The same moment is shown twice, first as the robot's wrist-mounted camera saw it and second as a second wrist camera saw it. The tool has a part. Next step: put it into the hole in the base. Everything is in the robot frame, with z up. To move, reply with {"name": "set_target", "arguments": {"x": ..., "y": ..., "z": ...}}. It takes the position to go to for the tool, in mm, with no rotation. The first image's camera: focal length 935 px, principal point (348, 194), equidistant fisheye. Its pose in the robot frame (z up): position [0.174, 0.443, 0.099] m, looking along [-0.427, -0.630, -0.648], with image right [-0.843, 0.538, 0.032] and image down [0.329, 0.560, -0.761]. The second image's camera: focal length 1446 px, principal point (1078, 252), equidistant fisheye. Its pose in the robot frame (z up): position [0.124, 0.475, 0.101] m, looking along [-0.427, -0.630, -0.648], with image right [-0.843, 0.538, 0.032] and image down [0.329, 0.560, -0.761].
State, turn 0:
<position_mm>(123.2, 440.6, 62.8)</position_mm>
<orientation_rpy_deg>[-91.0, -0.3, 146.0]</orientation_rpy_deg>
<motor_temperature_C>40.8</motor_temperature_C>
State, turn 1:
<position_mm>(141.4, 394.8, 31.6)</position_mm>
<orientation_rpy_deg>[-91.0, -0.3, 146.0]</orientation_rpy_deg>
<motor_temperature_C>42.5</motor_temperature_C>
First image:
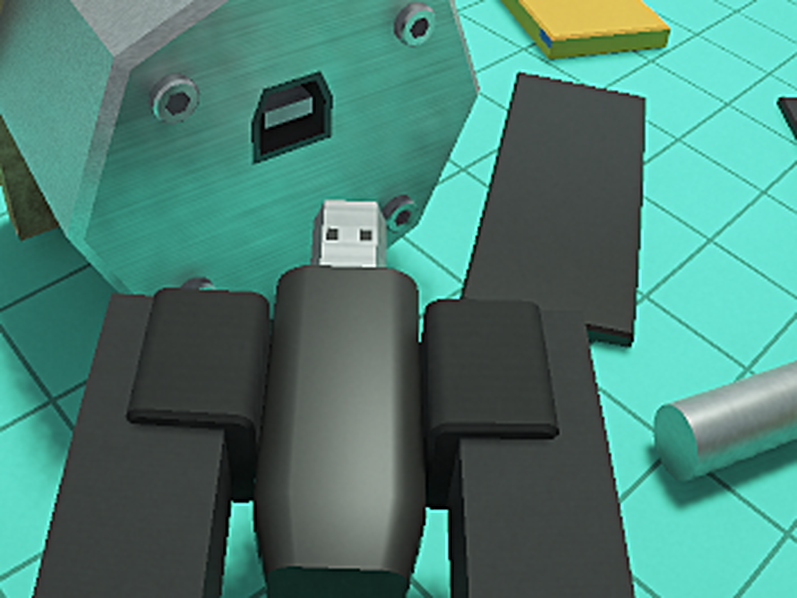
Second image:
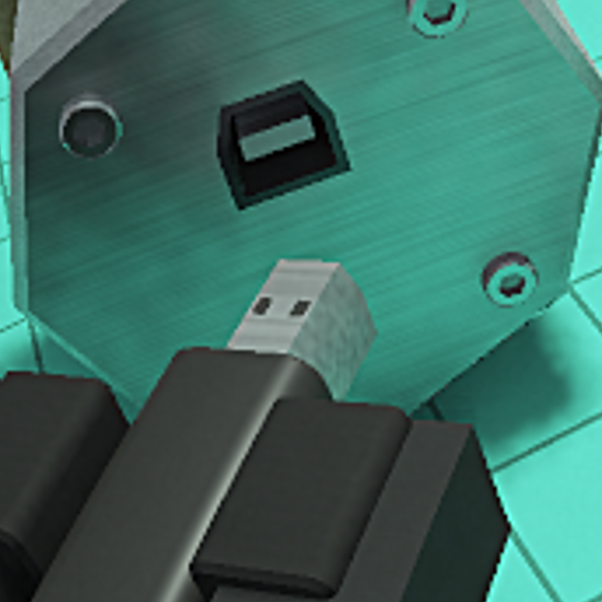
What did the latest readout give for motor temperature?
42.5 C
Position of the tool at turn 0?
(123.2, 440.6, 62.8)
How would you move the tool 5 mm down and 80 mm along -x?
{"name": "set_target", "arguments": {"x": 61.4, "y": 394.8, "z": 26.6}}
